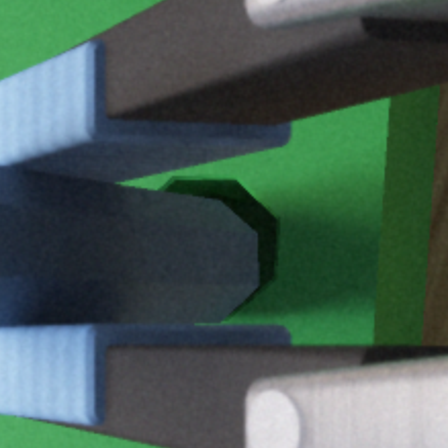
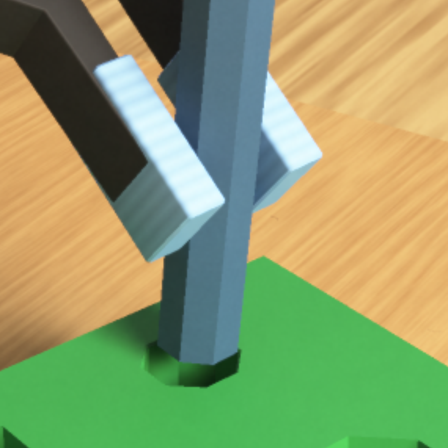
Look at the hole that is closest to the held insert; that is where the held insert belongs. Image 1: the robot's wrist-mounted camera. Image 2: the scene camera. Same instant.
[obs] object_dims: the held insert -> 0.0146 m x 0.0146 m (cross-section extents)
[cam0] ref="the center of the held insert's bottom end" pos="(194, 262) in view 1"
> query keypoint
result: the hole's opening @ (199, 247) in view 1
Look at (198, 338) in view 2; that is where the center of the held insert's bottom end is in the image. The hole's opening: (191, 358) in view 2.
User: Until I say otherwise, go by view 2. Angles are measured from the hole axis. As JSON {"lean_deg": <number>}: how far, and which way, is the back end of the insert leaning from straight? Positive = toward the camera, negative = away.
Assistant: {"lean_deg": 4}
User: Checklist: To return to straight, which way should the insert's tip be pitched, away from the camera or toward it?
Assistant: The tip should be pitched 4° toward the camera.
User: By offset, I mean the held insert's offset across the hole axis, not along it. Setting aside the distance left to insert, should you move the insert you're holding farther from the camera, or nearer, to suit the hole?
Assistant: Nearer
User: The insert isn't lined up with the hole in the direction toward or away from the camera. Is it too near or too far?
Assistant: Too far
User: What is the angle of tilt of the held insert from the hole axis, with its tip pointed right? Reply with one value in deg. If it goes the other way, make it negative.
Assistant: -5
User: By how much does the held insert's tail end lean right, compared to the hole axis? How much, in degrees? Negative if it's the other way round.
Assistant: 5
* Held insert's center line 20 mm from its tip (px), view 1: (120, 258)
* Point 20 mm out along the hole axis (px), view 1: (147, 238)
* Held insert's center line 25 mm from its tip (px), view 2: (208, 226)
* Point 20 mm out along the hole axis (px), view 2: (189, 265)
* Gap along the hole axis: 3.3 mm
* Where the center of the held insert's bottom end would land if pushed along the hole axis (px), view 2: (198, 353)
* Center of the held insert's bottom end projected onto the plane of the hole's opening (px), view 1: (202, 264)
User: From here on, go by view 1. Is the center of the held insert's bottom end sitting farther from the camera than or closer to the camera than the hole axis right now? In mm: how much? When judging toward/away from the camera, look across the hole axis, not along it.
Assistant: 0.7 mm closer
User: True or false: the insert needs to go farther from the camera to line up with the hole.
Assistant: True
